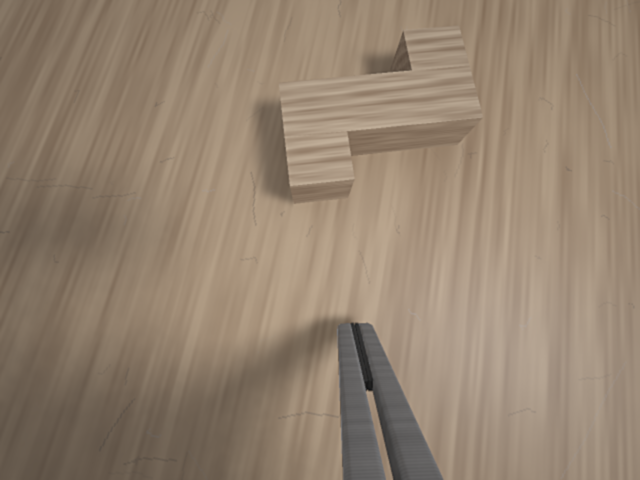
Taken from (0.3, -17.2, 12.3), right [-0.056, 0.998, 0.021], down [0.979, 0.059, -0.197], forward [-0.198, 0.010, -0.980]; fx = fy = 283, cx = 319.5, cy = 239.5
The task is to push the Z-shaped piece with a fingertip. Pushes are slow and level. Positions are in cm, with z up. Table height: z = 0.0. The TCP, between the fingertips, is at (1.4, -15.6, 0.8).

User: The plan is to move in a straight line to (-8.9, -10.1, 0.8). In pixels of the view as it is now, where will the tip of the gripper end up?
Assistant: (478, 106)

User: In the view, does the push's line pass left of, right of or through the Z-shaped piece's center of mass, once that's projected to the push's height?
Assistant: Right of it

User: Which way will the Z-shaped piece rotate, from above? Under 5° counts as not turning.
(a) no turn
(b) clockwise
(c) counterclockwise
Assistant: c
